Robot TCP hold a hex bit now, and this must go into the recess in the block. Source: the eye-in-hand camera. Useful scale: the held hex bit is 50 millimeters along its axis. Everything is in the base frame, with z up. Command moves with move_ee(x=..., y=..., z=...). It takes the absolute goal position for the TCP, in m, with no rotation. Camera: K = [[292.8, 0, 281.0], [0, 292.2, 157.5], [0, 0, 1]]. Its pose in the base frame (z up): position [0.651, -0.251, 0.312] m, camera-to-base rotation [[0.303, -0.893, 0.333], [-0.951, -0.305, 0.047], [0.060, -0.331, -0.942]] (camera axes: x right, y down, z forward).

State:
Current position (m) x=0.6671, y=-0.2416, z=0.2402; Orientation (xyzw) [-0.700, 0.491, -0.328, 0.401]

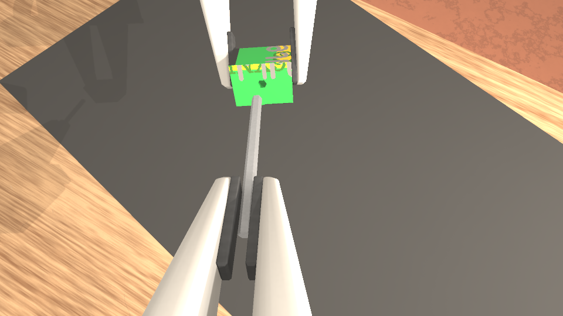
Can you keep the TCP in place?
move_ee(x=0.6671, y=-0.2416, z=0.2402)
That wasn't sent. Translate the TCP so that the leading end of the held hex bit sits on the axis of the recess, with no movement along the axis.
move_ee(x=0.6647, y=-0.2431, z=0.2350)
